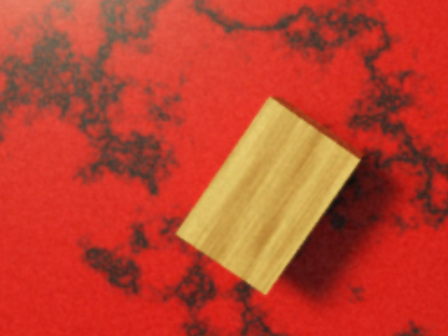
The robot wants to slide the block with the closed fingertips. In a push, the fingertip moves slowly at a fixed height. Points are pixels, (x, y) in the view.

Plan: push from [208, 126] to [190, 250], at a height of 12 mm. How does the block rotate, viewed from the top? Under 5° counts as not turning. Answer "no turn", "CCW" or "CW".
CCW
